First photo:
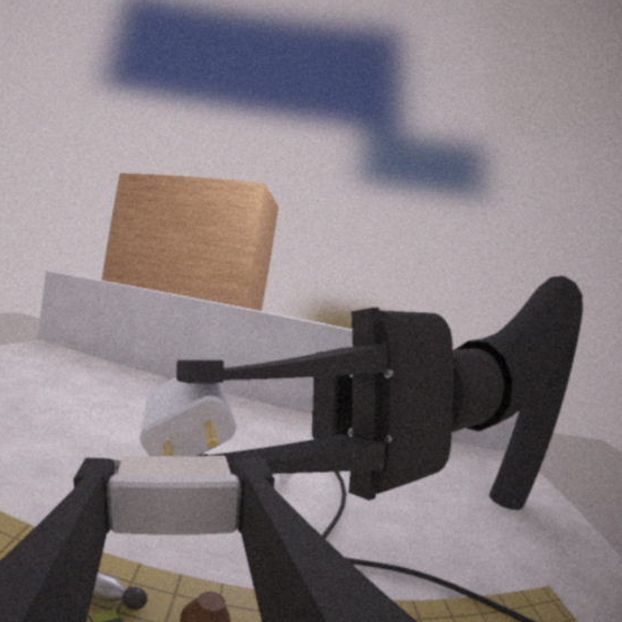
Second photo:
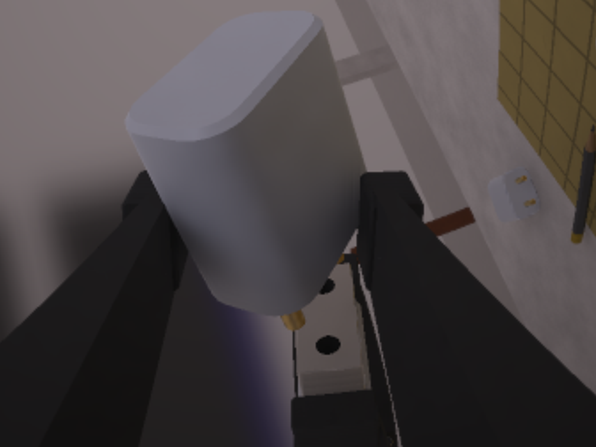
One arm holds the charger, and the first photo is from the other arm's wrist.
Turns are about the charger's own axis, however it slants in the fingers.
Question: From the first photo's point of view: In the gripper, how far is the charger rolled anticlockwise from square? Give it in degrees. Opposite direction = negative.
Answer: +30
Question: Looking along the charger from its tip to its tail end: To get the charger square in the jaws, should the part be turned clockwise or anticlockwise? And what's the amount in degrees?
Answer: Clockwise, 30°
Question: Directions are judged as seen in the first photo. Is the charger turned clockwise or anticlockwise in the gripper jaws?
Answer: Anticlockwise
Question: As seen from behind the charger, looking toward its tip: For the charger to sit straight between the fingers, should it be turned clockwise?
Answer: No
